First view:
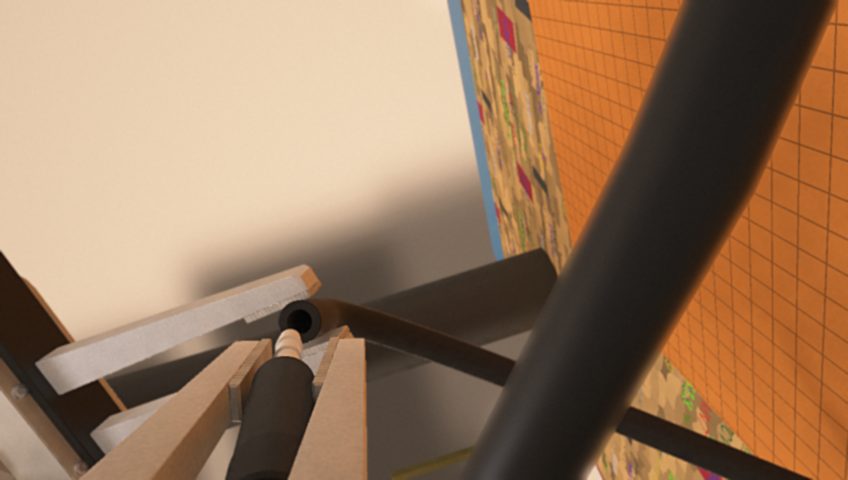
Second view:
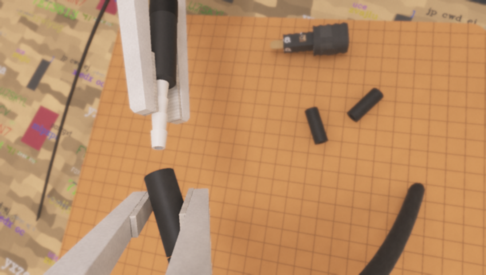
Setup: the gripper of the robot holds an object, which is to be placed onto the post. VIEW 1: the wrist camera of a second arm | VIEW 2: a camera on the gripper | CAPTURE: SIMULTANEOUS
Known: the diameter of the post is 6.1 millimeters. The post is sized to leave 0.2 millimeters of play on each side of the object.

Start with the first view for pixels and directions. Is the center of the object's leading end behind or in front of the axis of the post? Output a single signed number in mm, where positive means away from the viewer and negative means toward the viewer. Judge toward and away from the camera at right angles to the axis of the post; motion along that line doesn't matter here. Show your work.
The first view: leading end at [299, 321], post at [290, 338]
The second view: leading end at [158, 173], post at [158, 148]
Let g be the gap along the axis, d the offset away from the first view's camera, and s the offset to the right in the first view
s ≈ 1.8 mm
In the first view it looks 4.4 mm out along the axis: 0.32 g - 0.95 d + 0.02 s = 4.4
In the second view it looks 9.3 mm out along the axis: 0.95 g - 0.25 d + 0.2 s = 9.3
Solving: g = 9.0 mm, d = -1.6 mm
=> -1.6

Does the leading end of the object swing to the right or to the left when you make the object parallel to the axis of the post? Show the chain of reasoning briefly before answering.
Leading end at [299, 321]
20 mm back along its center line: [315, 317]
If it were straight, that would be at [301, 301]
The difference has a component of 15.6 px to the right
At about 3.53 px/mm, that's 15.6 / 3.53 = 4.4 mm
Its tail end leans asin(4.4 / 20) = 13° that way, so its leading end points to the left
=> right

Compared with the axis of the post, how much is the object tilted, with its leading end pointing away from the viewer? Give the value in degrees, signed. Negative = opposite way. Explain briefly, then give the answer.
Leading end at [299, 321]
20 mm back along its center line: [315, 317]
If it were straight, that would be at [301, 301]
The difference has a component of 14.3 px away from the viewer
At about 3.38 px/mm, that's 14.3 / 3.38 = 4.2 mm
Its tail end leans asin(4.2 / 20) = 12° that way, so its leading end points toward the viewer
=> -12
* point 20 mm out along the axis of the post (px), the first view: [293, 314]
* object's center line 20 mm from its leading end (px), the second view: [174, 226]
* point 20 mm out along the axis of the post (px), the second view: [156, 202]
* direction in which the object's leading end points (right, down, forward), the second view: [-0.35, -0.89, 0.28]
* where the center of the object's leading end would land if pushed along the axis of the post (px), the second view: [159, 150]
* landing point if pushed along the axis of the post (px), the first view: [298, 333]

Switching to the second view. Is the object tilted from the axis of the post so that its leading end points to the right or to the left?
left

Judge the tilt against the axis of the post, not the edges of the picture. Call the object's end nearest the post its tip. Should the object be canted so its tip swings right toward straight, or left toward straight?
Right
